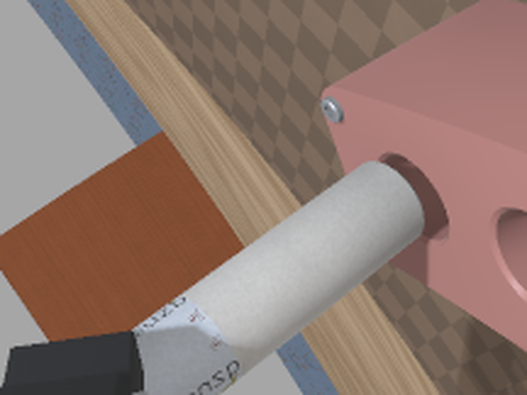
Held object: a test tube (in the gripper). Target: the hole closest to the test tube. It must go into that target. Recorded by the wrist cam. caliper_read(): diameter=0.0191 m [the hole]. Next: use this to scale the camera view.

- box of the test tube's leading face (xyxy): [362, 163, 423, 233]
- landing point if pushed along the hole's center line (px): x=397, y=195
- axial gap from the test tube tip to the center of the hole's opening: 1.3 mm
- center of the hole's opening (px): x=412, y=200
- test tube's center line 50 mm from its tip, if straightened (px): x=187, y=336

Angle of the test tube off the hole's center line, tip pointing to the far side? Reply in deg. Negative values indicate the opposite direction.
8

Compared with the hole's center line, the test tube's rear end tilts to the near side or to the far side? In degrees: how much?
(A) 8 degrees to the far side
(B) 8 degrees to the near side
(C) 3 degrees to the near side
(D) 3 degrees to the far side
B
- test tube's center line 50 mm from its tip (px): x=201, y=343

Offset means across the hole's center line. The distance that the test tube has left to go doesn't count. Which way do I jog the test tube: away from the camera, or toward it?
toward
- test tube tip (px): x=392, y=198

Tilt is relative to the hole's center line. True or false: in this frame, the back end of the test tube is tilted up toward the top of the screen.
False

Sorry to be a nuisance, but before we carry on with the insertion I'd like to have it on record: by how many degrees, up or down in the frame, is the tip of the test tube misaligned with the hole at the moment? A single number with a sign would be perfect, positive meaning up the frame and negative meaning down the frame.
+3°
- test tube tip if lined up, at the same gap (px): x=407, y=203
